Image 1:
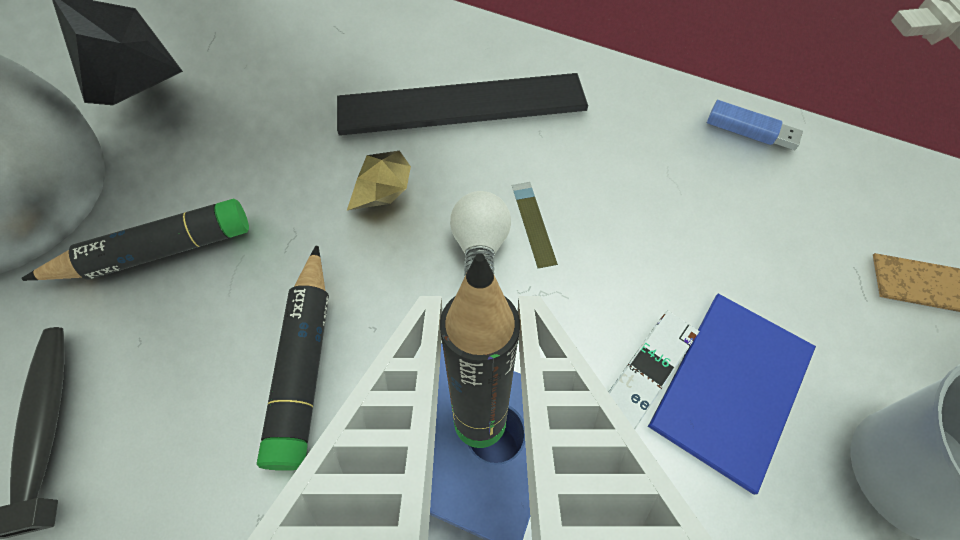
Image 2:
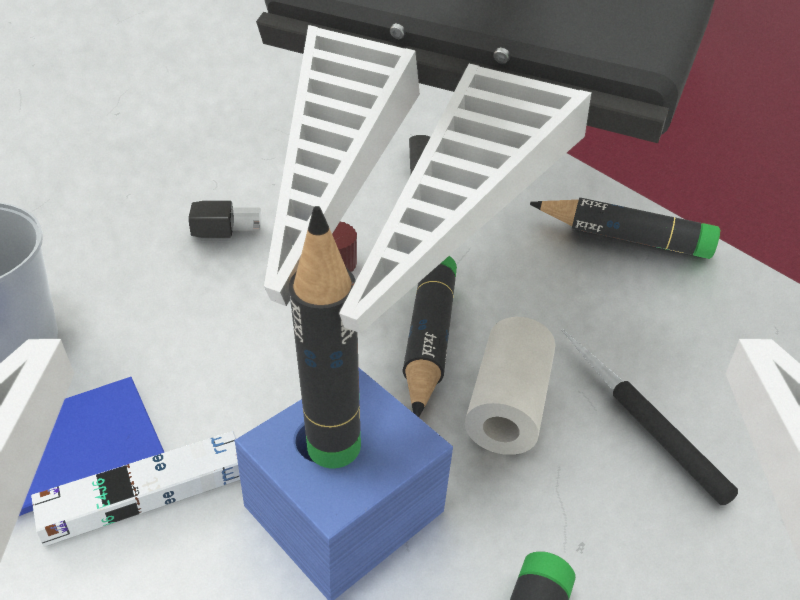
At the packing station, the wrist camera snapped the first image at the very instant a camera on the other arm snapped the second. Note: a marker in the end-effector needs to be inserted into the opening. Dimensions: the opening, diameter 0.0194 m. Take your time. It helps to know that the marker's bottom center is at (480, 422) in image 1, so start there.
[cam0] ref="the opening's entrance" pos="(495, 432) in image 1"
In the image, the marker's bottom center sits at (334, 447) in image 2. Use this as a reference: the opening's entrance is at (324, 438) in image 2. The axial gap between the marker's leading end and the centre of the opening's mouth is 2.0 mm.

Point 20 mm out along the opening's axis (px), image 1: (497, 419)
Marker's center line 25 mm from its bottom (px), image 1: (480, 397)
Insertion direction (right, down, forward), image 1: [0.00, 0.48, 0.88]
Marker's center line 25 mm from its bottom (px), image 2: (330, 400)
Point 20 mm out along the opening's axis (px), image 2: (323, 398)
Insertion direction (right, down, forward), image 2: [-0.05, 0.76, 0.65]
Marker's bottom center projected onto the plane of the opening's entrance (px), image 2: (334, 451)
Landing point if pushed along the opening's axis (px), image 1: (479, 423)
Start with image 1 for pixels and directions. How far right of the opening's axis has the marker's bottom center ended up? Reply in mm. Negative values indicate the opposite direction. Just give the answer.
-5.4
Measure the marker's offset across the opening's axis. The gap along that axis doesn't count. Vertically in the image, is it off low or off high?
High
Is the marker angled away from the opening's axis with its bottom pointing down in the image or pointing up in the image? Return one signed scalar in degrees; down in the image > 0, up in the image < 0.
4
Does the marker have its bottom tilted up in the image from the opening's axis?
No
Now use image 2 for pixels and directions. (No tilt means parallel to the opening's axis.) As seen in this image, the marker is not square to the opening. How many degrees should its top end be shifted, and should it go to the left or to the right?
2 degrees, to the right
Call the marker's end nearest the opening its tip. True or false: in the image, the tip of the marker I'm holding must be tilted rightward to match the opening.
False
